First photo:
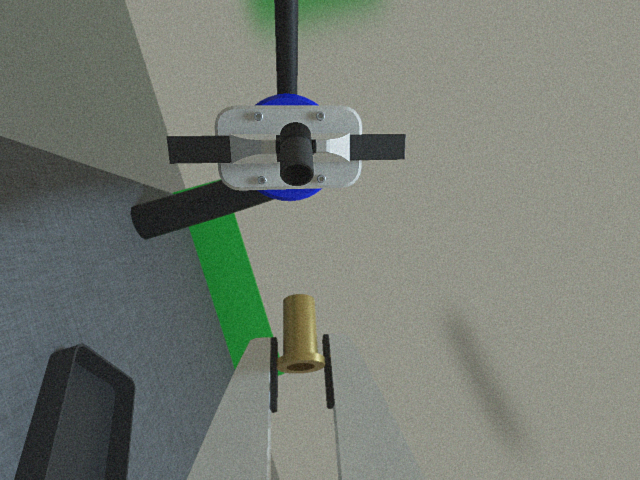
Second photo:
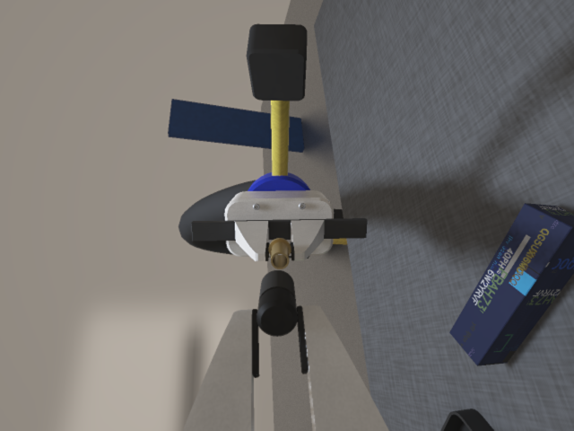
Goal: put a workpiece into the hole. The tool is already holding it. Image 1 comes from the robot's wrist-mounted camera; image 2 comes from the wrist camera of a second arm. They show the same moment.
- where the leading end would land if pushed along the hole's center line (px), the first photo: (295, 191)
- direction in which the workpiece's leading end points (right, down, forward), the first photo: [-0.07, -0.81, 0.58]
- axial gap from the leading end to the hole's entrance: 46.3 mm
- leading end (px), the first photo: (298, 301)
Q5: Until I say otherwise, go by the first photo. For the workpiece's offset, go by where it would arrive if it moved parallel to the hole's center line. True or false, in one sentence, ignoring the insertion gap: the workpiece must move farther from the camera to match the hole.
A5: False, it must not move farther from the camera.
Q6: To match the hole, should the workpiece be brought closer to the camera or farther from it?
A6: Closer
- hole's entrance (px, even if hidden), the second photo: (277, 285)
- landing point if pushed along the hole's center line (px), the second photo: (280, 305)
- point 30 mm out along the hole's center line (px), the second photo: (277, 256)
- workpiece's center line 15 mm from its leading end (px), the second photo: (279, 251)
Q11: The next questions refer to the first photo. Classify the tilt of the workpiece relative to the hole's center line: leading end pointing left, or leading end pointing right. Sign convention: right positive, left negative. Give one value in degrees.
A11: 0
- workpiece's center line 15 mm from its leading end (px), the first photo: (300, 349)
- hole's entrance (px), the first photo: (297, 174)
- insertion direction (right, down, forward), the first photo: [-0.07, -0.81, 0.58]
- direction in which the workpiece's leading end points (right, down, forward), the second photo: [0.02, 0.23, -0.97]
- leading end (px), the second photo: (279, 260)
